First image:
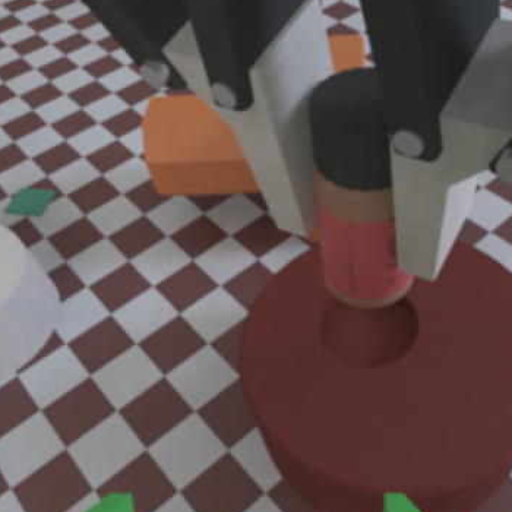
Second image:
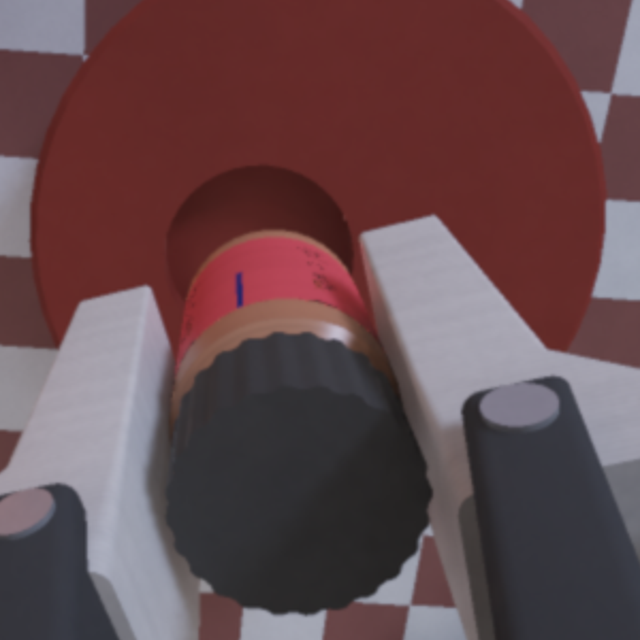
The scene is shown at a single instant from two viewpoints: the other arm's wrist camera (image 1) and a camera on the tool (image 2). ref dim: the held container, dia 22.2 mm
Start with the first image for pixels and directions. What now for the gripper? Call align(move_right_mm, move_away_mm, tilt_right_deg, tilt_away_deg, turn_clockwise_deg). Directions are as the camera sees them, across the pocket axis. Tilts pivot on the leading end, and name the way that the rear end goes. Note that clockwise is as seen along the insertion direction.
align(-0.3, 1.1, 0, 0, 0)

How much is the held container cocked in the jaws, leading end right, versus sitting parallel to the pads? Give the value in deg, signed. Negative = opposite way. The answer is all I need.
-1
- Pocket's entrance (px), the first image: (368, 323)
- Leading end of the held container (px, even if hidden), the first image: (368, 277)
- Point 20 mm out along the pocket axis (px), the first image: (367, 279)
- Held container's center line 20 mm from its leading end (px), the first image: (368, 219)
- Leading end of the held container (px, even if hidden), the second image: (270, 310)
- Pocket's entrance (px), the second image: (258, 261)
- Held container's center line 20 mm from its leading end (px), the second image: (278, 367)
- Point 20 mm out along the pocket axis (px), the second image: (262, 300)
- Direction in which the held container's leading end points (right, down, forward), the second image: [0.01, -0.38, 0.92]
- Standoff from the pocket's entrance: 22.2 mm
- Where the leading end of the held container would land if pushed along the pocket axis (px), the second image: (264, 265)
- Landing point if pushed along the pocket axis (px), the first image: (369, 326)

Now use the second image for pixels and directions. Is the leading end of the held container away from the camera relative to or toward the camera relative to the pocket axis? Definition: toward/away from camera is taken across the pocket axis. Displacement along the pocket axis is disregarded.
Away

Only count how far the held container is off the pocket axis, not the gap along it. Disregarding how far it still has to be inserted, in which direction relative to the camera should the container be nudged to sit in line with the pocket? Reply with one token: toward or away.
toward
